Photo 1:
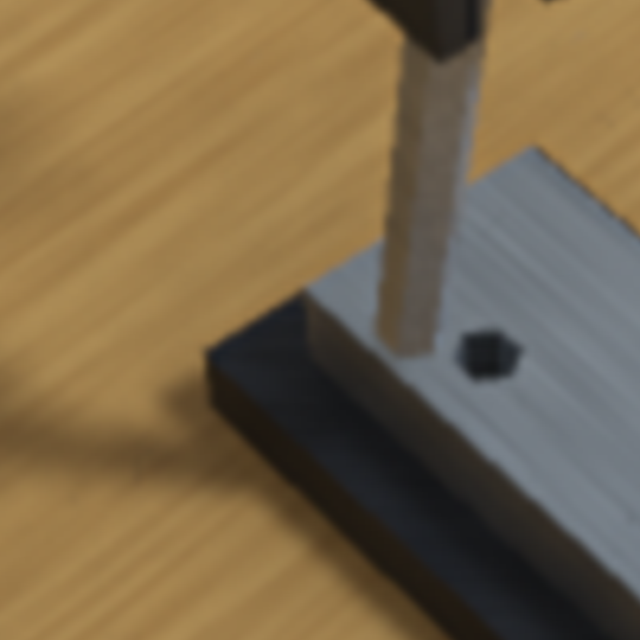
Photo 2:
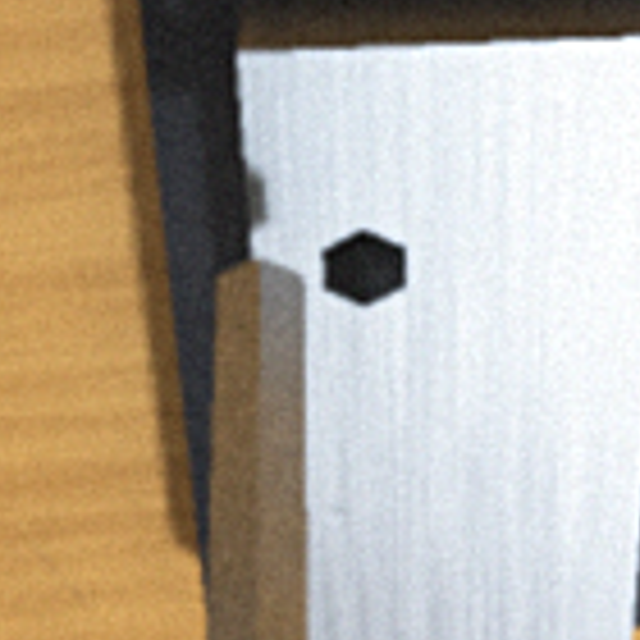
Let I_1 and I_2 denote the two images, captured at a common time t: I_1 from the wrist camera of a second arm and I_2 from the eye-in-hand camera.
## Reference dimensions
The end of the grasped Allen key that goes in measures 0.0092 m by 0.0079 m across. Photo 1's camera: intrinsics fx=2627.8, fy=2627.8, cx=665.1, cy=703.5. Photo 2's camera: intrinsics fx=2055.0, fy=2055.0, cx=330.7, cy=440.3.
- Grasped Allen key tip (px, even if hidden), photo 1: (410, 333)
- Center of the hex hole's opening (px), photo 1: (487, 355)
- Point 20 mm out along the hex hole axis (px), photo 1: (488, 248)
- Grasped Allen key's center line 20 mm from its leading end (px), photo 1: (422, 233)
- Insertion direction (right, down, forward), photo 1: [-0.06, 0.53, 0.84]
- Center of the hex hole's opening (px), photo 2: (364, 268)
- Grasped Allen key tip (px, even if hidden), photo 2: (262, 290)
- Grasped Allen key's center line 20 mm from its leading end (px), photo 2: (260, 449)
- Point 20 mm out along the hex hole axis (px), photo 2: (367, 399)
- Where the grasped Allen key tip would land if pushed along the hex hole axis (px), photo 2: (264, 240)
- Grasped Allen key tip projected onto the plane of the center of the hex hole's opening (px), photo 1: (411, 375)
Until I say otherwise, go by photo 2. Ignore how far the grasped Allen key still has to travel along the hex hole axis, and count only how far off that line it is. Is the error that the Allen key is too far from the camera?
No
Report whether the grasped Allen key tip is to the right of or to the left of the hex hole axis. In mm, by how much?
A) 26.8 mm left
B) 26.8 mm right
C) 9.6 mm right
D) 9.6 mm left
D
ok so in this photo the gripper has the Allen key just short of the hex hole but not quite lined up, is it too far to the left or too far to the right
too far to the left
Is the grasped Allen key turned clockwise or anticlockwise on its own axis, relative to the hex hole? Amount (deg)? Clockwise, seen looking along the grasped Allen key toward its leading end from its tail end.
2.2° clockwise
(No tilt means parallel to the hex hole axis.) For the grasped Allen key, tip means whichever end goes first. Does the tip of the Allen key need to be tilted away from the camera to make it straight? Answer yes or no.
yes
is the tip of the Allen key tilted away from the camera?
no
